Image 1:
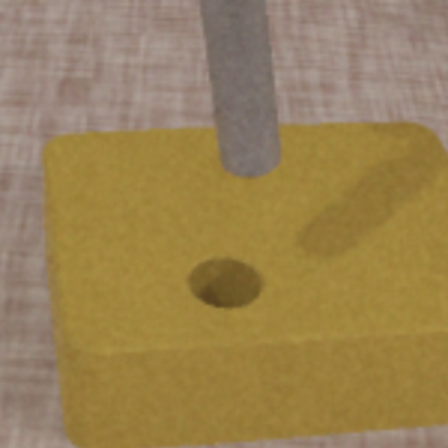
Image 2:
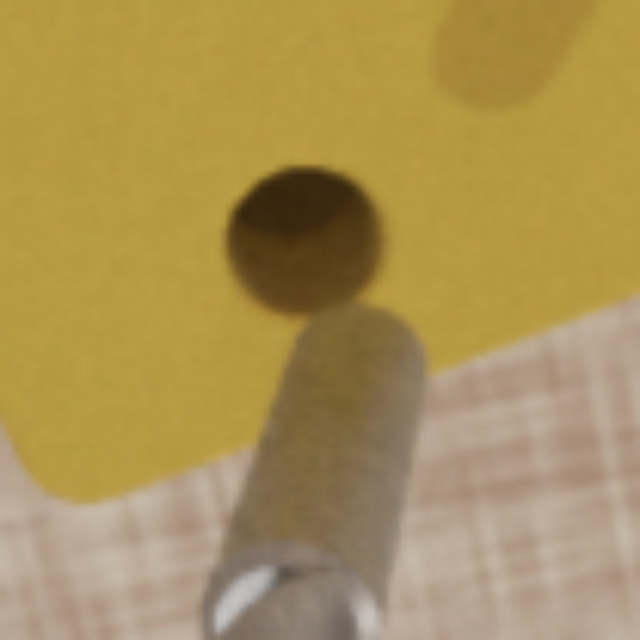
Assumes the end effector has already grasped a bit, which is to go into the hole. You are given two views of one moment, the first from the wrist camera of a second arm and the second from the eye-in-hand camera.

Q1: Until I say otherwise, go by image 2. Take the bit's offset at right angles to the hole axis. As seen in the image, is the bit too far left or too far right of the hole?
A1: Too far right
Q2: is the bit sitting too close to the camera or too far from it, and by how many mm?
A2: too far from the camera, 1 mm
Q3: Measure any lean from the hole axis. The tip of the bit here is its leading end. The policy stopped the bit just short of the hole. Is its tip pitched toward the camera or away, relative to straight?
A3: Its tip is pitched away from the camera.
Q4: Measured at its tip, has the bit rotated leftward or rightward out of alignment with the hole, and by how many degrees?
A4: Rightward, 10°
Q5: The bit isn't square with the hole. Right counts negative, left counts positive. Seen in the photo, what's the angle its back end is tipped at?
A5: 10°
